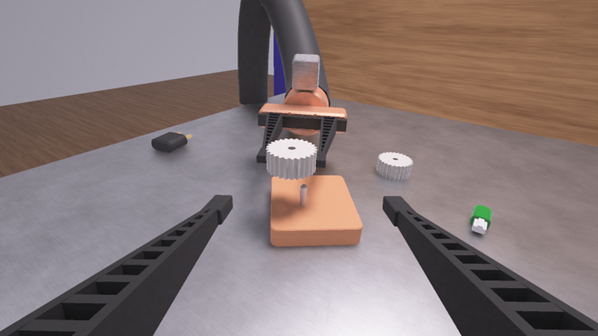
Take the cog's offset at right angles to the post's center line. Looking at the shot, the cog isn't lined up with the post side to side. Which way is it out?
Left
